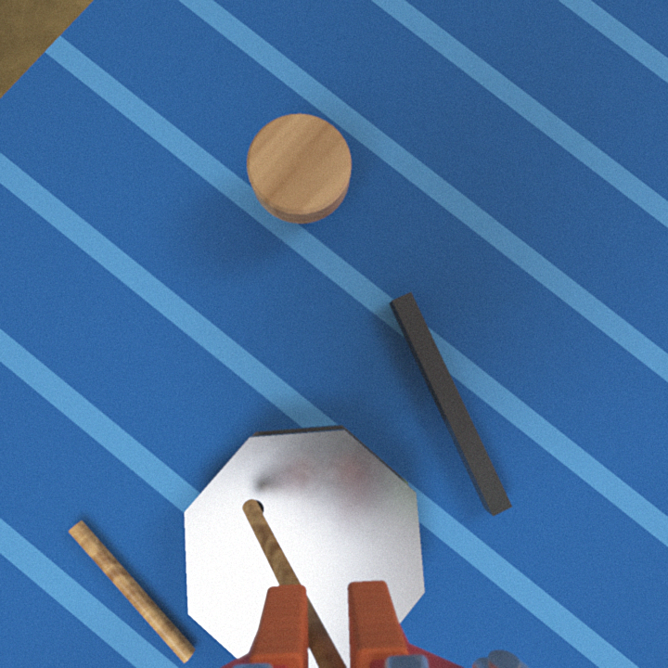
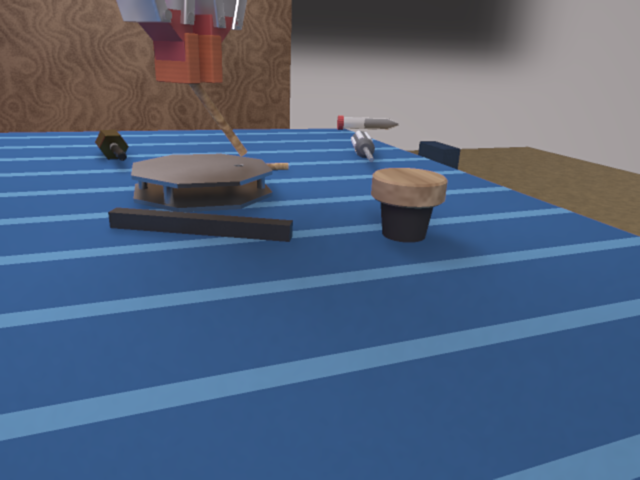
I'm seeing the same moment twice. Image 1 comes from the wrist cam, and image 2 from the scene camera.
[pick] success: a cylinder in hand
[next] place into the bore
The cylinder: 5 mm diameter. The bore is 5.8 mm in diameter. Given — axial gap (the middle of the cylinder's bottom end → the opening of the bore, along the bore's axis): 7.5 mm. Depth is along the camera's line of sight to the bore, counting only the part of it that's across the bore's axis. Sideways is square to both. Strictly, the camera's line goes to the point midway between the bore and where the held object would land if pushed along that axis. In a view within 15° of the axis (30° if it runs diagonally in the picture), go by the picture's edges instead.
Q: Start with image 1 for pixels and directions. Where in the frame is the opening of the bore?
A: (254, 509)
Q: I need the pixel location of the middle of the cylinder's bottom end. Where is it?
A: (249, 505)
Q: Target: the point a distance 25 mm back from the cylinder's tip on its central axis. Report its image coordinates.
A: (278, 562)
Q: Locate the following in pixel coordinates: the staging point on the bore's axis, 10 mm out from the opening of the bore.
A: (249, 520)
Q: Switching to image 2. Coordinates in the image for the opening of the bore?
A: (238, 165)
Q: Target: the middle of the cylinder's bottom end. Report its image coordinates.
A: (243, 153)
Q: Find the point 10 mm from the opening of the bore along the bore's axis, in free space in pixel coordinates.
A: (238, 148)
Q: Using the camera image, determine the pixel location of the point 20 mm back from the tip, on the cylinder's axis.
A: (224, 125)
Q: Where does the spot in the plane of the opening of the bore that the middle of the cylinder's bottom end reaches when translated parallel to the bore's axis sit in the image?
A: (244, 166)
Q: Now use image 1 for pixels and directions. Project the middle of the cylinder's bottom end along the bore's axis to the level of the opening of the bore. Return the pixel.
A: (253, 498)
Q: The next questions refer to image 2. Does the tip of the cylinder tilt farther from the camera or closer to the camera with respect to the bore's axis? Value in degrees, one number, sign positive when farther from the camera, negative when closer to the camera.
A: 8.9
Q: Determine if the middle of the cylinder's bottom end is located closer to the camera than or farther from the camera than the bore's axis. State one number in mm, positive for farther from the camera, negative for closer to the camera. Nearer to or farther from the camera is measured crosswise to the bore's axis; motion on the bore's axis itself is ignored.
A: -2
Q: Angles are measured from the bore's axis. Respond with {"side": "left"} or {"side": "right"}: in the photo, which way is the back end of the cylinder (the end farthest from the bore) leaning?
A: {"side": "left"}
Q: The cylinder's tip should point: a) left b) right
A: a
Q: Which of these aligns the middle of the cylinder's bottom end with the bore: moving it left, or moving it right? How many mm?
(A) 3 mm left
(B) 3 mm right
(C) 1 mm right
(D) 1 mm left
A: A
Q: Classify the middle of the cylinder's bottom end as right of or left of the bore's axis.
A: right
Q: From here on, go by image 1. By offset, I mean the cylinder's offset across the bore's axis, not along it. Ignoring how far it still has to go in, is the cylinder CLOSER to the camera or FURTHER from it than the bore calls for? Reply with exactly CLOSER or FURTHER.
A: CLOSER
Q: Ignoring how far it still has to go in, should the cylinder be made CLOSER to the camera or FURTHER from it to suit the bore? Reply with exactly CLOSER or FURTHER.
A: FURTHER
